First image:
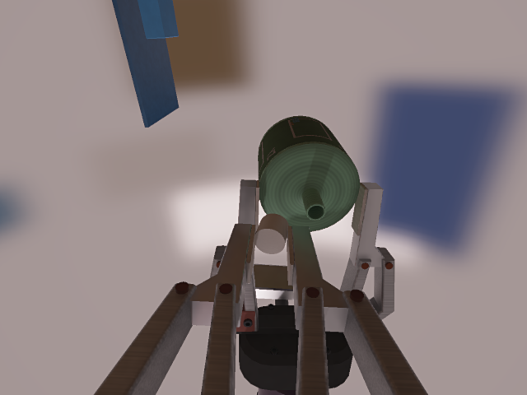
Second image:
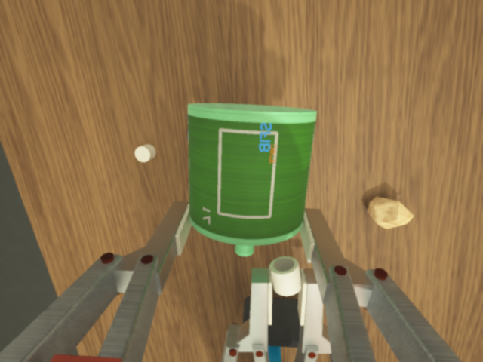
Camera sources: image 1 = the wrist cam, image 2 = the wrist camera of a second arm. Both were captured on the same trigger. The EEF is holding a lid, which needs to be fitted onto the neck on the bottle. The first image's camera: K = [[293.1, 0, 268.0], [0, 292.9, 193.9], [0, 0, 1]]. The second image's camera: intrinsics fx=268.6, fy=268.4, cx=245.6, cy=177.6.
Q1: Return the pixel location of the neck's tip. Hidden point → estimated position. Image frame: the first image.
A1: (316, 212)
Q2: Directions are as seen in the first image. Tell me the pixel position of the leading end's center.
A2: (274, 225)
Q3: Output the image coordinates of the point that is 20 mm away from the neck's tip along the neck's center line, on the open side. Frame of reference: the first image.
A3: (323, 236)
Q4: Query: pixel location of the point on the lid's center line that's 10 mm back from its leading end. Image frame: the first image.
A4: (270, 237)
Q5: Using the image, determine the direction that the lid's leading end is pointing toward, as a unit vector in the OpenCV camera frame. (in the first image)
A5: [0.20, -0.49, 0.85]
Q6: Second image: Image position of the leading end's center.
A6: (283, 264)
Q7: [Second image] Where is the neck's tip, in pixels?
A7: (244, 251)
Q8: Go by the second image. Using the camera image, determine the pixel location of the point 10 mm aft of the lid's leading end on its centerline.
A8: (286, 280)
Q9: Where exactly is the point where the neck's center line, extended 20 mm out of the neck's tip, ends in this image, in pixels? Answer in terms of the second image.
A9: (242, 281)
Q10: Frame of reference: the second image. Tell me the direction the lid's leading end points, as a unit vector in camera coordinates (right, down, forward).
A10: [-0.19, -0.94, -0.28]
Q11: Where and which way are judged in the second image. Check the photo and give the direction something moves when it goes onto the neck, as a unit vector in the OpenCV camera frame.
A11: [0.05, -0.95, -0.30]
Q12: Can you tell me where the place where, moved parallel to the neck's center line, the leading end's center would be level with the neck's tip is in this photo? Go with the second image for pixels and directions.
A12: (284, 261)
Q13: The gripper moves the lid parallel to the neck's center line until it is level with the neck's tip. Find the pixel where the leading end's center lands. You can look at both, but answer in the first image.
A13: (274, 223)
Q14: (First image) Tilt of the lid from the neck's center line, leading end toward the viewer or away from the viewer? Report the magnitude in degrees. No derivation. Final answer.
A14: away, 3 deg
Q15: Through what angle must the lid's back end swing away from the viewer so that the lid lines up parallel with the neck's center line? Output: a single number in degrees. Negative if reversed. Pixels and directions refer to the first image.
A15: 3
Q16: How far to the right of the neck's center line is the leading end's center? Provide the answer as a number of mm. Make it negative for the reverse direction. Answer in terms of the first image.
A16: -22.3
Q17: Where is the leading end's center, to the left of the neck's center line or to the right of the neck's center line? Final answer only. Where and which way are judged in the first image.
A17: left
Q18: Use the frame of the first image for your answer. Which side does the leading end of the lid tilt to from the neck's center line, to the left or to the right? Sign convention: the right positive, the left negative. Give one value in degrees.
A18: 14
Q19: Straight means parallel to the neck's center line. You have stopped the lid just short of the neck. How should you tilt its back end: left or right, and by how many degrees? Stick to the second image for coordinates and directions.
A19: Left, 14°
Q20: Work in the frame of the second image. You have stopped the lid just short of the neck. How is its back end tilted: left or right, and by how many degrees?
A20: Right, 14°
